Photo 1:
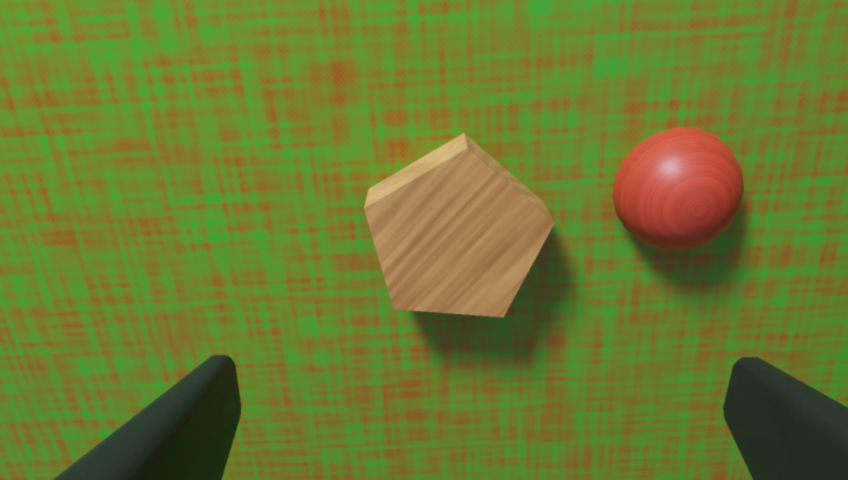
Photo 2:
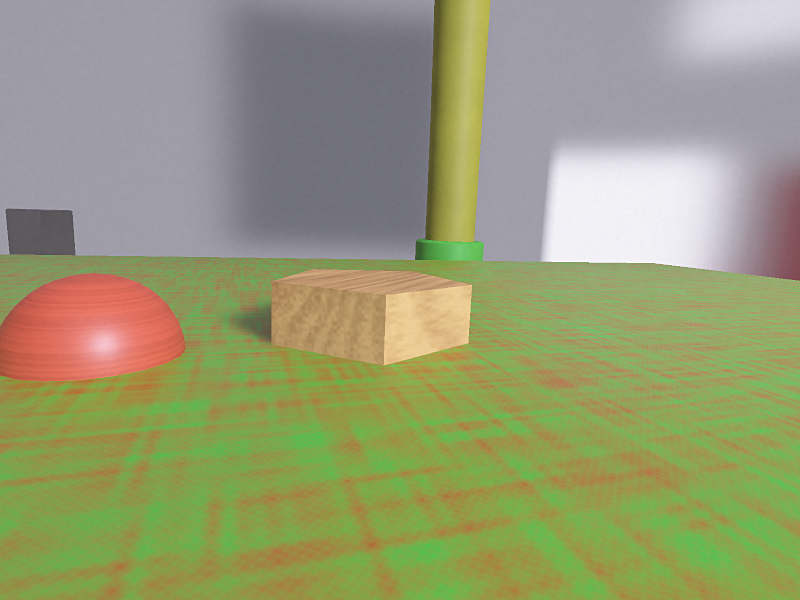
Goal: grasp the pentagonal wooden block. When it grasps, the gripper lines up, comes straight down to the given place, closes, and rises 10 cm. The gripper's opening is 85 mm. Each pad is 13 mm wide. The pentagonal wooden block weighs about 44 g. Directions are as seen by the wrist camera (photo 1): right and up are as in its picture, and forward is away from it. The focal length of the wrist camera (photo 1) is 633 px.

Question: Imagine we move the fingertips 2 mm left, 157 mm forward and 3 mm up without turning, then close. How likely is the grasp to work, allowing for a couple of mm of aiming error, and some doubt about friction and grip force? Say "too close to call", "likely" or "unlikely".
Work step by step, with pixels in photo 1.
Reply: Open fingertips: [343, 292] and [545, 292]
Their height above the table: 5 mm
Way in: clear.
The fingers overlap it by 17 mm from their tips.
Width at the pads: 48 mm
Once gripped, the pads press on it about 20° from head-on.
Weight: about 44 g
Center of mass: [455, 232], 29 mm horizontally from the middle of where it's gripped
The pads can hold that.
Answer: likely

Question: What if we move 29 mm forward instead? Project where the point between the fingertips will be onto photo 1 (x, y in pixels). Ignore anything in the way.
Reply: [470, 355]

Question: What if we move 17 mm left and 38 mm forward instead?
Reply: [395, 348]
